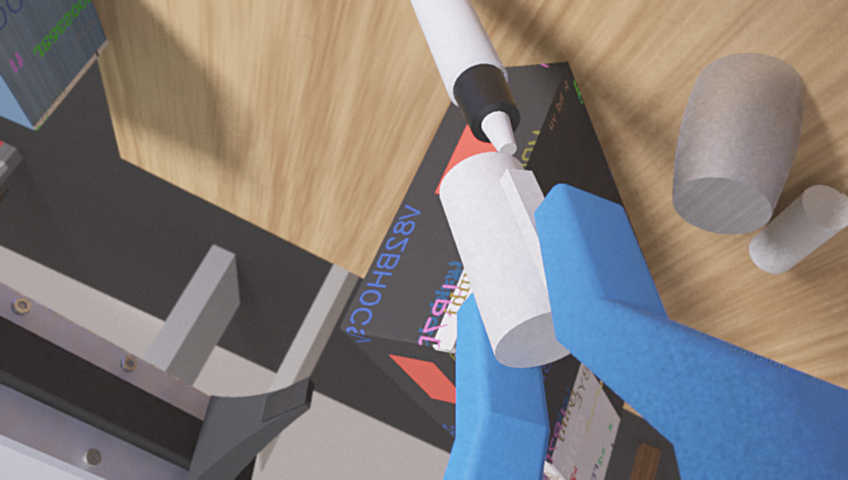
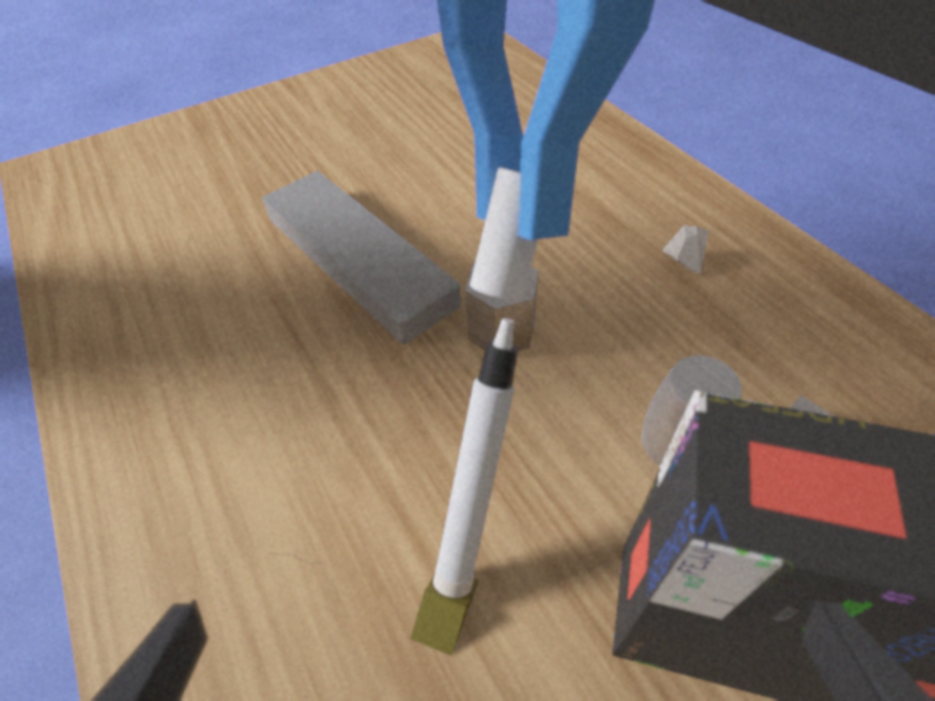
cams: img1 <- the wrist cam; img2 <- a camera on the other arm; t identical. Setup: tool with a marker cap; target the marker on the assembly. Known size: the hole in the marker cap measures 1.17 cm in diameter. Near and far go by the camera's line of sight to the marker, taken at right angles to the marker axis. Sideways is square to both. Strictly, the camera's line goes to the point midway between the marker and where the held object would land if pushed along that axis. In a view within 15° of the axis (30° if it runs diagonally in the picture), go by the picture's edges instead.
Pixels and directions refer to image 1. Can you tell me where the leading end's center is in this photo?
[481, 183]
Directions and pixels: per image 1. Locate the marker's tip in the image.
[507, 149]
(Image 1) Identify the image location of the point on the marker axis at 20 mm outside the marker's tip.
[546, 234]
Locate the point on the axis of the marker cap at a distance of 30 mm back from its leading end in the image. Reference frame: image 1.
[544, 339]
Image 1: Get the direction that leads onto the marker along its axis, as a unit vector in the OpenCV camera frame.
[-0.21, -0.73, 0.65]
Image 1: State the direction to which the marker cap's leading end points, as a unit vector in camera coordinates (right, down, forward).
[-0.23, -0.76, 0.61]
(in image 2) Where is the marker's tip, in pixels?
[508, 320]
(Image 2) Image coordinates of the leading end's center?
[496, 291]
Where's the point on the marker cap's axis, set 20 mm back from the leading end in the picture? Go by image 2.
[516, 215]
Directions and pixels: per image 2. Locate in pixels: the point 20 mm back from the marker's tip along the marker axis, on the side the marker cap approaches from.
[523, 247]
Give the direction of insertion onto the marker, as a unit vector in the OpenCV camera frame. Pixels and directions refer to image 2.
[-0.19, 0.94, 0.28]
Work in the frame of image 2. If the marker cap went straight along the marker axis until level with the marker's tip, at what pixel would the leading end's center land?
[490, 321]
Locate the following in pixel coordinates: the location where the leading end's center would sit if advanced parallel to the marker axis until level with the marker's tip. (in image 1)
[468, 151]
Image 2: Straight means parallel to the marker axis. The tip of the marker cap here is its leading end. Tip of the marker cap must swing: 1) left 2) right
2
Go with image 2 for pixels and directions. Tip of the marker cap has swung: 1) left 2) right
1
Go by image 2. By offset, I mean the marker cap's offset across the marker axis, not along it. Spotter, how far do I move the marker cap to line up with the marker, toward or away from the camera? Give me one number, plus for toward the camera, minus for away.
-5 mm
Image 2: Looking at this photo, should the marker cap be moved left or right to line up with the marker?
It should be moved right.
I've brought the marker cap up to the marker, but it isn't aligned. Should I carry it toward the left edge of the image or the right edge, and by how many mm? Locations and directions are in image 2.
The right edge, 5 mm
